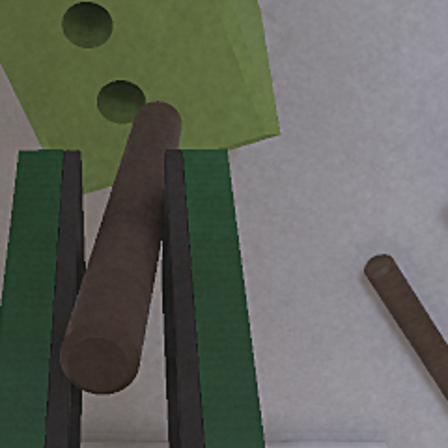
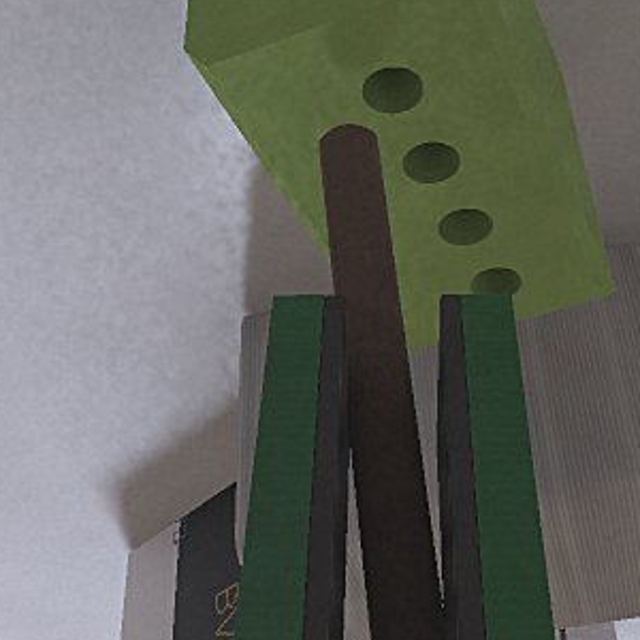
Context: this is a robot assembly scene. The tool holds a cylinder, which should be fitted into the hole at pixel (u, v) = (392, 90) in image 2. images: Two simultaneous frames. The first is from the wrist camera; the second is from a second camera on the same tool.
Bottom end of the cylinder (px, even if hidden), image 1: x=158, y=122
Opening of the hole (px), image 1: x=121, y=102
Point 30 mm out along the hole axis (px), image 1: x=97, y=306
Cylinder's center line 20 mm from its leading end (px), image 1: x=136, y=210
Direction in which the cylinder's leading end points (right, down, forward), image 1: [0.11, -0.28, 0.95]
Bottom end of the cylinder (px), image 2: x=347, y=137
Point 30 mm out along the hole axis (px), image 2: x=424, y=428
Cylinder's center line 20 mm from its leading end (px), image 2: x=378, y=386
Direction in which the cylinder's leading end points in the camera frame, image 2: [-0.12, -0.84, 0.54]
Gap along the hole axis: 0.0045 m
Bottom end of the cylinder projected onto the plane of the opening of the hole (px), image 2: x=345, y=96
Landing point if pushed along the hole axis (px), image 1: x=159, y=99
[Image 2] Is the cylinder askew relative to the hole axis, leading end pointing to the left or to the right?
Left
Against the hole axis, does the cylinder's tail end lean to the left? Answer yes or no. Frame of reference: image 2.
No
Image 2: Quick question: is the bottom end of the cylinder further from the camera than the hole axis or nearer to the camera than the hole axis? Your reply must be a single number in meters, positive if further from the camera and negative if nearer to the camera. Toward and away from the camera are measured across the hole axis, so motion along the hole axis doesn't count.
0.0003
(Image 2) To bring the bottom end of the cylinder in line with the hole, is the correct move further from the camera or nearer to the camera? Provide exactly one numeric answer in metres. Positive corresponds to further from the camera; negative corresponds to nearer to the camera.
-0.0003
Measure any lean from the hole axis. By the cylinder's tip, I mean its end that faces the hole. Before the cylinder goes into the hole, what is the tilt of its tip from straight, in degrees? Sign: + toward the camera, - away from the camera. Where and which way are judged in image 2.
+11°
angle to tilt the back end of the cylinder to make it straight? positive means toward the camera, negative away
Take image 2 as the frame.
+11°
